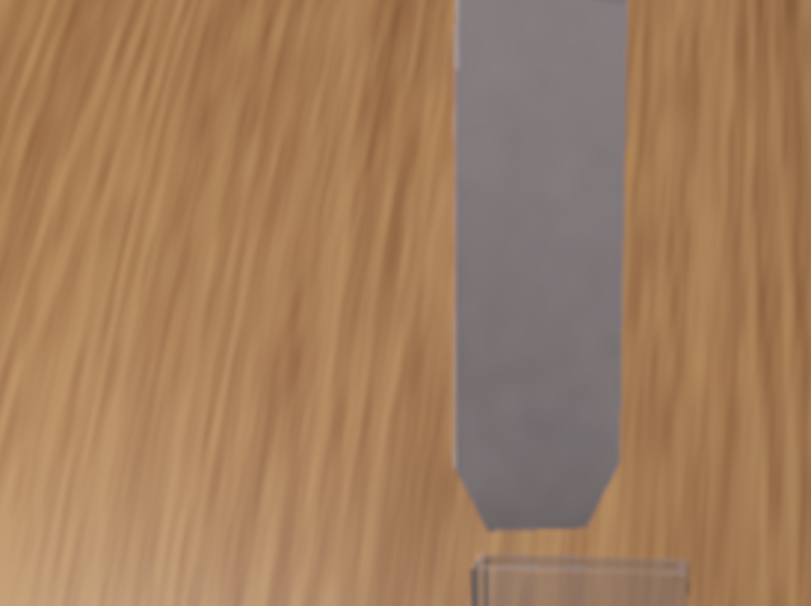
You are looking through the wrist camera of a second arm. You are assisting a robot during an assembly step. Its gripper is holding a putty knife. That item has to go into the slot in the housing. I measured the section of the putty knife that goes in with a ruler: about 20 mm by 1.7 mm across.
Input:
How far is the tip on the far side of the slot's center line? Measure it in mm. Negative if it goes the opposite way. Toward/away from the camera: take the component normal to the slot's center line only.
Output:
9.0

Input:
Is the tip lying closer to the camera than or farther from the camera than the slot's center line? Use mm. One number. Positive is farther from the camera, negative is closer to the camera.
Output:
9.0

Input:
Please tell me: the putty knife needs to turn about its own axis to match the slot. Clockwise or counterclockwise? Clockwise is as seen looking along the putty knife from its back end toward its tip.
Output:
Clockwise
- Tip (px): (536, 529)
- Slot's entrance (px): (581, 562)
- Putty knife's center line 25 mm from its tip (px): (538, 322)
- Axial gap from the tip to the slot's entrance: 2.0 mm
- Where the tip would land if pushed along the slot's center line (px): (536, 544)
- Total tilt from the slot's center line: 0°
